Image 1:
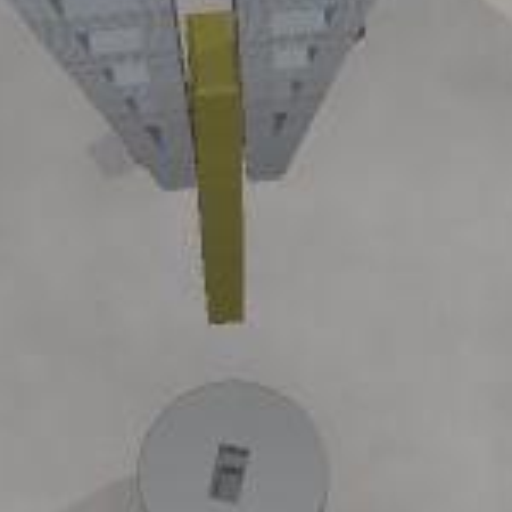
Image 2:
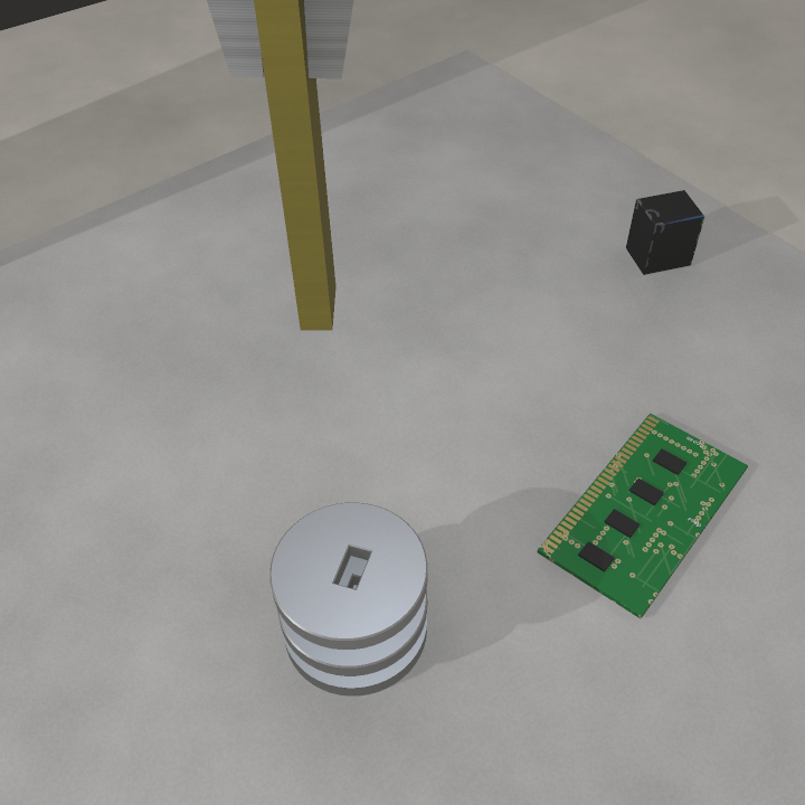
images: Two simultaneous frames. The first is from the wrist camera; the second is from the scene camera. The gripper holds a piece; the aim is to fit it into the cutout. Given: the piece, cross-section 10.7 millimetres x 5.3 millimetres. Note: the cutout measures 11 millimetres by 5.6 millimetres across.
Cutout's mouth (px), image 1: [228, 472]
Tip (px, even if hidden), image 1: [223, 291]
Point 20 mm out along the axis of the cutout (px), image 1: [227, 442]
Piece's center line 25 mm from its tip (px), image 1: [220, 219]
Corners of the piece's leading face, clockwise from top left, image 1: [207, 264], [233, 262], [239, 319], [212, 322]
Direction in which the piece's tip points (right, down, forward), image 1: [0.02, 0.47, 0.88]
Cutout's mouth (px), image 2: [352, 566]
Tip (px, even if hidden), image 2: [318, 310]
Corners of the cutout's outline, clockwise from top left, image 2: [349, 545], [371, 551], [355, 588], [333, 582]
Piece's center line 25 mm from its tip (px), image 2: [304, 189]
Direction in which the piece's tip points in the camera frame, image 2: [0.02, 0.65, 0.76]
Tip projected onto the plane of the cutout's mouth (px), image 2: [349, 573]
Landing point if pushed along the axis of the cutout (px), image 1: [230, 463]

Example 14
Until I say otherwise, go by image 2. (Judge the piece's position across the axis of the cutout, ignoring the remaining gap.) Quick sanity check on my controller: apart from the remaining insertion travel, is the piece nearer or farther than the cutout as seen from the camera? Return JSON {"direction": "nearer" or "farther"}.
{"direction": "nearer"}

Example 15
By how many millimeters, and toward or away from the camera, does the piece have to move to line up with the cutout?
1.7 mm away from the camera.

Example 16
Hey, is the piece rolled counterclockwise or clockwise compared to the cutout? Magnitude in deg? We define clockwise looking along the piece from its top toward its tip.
18 degrees counterclockwise

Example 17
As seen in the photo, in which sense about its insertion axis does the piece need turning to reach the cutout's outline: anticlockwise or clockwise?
clockwise

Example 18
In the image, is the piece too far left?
Yes

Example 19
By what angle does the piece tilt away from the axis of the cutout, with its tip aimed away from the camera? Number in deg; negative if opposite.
0
